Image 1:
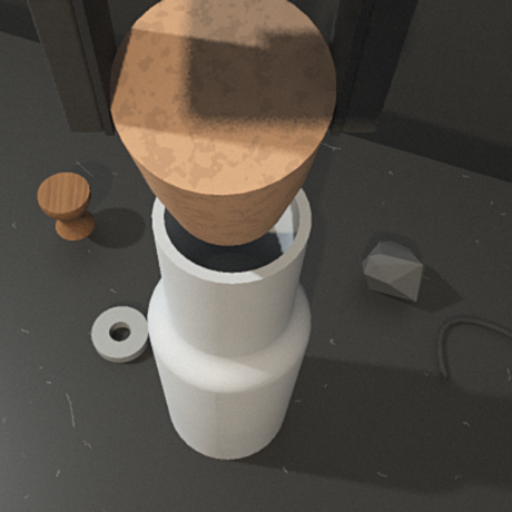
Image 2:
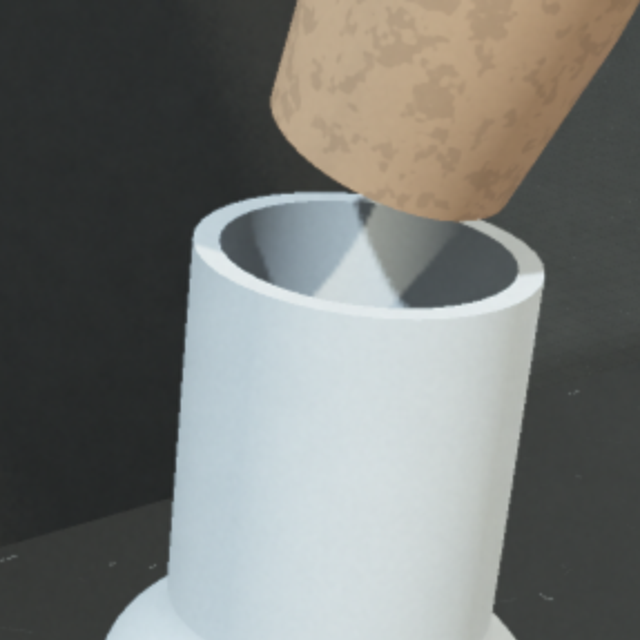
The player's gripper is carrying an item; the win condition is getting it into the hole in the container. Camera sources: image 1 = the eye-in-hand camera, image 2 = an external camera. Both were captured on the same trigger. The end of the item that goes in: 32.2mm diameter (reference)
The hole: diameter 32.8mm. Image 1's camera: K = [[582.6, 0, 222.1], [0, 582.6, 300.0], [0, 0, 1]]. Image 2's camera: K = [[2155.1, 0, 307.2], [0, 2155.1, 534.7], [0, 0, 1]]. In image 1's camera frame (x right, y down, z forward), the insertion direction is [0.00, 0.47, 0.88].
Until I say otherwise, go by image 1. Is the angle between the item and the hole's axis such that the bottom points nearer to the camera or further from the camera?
Further
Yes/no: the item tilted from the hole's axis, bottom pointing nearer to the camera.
No
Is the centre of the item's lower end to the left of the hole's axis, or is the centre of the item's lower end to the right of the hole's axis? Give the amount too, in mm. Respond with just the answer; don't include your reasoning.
1 mm left
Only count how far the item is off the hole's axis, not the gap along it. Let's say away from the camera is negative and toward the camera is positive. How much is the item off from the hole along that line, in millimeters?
+2 mm
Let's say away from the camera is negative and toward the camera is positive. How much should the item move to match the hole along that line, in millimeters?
-2 mm
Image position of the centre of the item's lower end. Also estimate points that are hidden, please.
(228, 185)
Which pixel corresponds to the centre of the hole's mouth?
(231, 214)
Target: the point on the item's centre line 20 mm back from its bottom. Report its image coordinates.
(226, 147)
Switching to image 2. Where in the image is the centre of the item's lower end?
(391, 144)
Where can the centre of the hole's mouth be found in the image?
(369, 251)
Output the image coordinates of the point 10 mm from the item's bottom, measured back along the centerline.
(429, 63)
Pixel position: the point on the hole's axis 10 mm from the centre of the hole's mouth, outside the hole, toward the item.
(379, 163)
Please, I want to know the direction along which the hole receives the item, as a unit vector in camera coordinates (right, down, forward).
[-0.10, 0.88, 0.46]
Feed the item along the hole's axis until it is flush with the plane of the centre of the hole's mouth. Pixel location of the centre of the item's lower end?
(378, 257)
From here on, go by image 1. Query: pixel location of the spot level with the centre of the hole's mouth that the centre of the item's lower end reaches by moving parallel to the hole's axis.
(228, 219)
